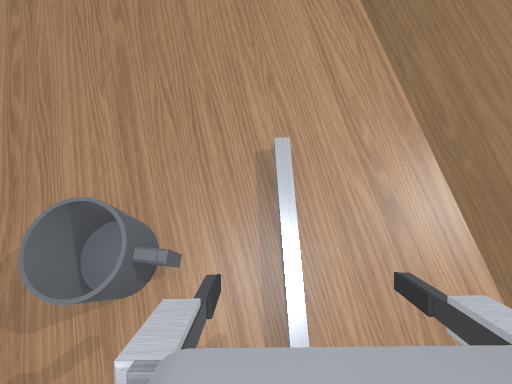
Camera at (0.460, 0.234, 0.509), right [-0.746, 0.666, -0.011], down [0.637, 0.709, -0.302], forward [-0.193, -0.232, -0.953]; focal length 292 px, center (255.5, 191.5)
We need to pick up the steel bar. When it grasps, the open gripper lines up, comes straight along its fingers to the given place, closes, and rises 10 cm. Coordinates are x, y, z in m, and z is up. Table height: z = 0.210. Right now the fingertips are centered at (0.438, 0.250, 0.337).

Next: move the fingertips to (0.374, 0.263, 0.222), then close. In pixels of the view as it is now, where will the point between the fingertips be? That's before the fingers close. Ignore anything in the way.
(345, 246)

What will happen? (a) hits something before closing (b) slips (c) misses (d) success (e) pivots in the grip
a
